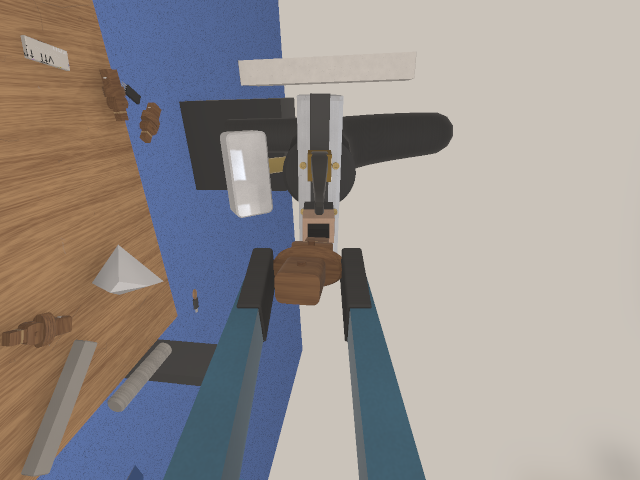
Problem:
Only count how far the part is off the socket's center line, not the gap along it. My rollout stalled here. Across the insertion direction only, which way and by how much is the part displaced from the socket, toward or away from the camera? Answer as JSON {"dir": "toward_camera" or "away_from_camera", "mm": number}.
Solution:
{"dir": "away_from_camera", "mm": 3.6}
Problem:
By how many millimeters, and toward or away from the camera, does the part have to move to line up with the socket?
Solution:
3.6 mm toward the camera.
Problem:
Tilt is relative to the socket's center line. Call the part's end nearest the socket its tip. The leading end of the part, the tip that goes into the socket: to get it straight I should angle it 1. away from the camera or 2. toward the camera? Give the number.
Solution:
2
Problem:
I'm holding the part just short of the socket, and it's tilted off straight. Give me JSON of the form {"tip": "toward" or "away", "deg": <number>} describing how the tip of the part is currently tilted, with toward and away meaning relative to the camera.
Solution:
{"tip": "away", "deg": 9}
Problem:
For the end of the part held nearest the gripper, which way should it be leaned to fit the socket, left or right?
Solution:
right
